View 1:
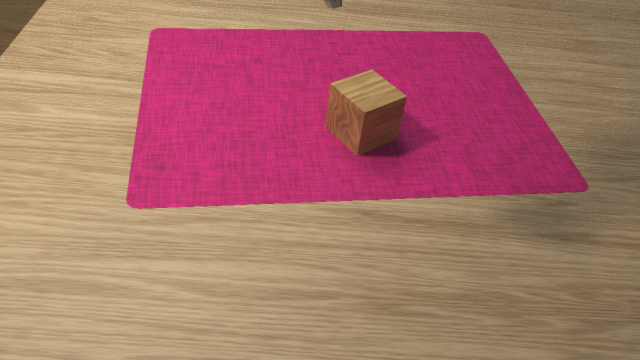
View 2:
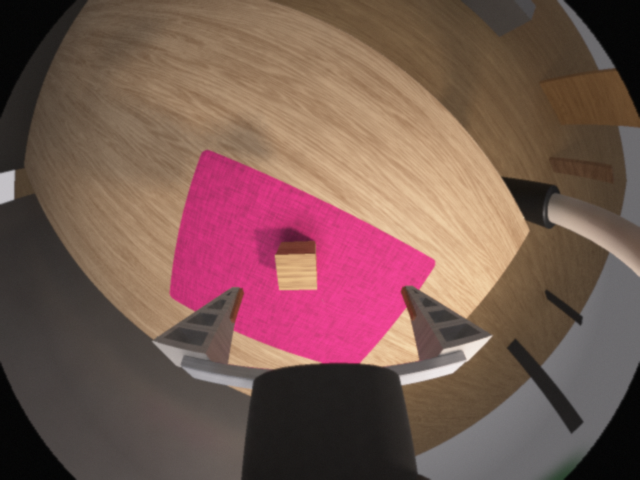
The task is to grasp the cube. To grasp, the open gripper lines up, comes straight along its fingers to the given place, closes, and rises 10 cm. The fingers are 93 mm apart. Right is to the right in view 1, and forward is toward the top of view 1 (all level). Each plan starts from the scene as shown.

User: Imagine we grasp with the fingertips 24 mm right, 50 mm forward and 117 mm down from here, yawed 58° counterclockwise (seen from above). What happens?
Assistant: It slips out as the fingers close.

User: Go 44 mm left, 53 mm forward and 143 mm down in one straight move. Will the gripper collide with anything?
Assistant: Yes.

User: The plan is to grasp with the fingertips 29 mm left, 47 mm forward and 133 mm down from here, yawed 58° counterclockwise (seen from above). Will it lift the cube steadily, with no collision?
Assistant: No.
